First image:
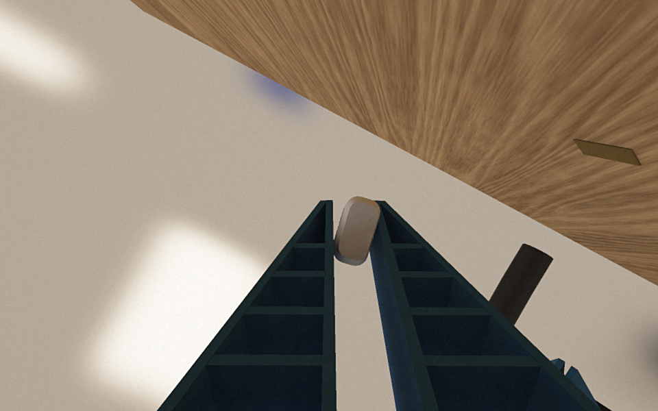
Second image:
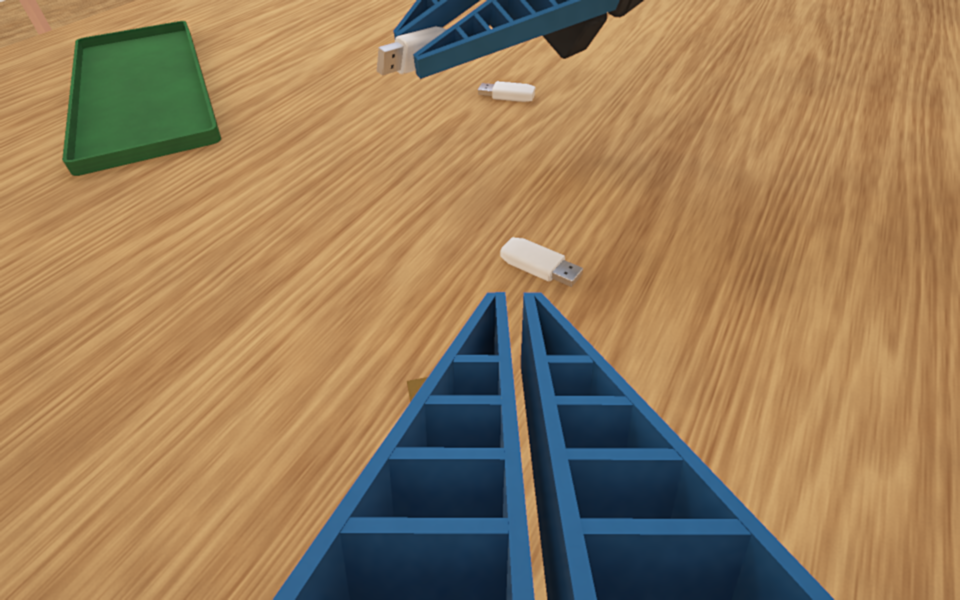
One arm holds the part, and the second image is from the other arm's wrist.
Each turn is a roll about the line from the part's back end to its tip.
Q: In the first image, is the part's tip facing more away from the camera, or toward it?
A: Away
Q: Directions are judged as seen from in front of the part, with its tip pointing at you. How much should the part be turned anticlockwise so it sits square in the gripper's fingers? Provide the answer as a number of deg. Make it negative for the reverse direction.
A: -16.5
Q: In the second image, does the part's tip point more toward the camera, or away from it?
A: Toward
